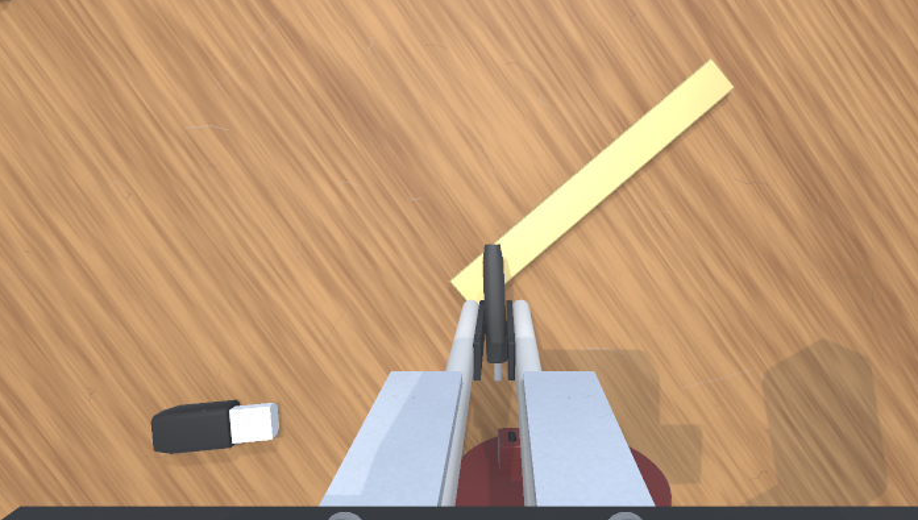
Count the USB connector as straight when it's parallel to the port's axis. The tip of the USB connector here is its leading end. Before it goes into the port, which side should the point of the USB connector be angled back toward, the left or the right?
It should be angled back toward the left.
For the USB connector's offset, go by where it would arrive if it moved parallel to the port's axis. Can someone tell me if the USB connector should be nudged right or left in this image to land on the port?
It should be nudged right.
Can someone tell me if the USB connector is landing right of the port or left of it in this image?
It's landing left of it.
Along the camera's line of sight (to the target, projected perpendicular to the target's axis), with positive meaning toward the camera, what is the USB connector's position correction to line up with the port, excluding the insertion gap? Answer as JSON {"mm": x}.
{"mm": -3.2}
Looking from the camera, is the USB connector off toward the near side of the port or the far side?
Near side
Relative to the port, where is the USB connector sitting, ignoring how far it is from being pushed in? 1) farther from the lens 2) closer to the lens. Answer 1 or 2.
2
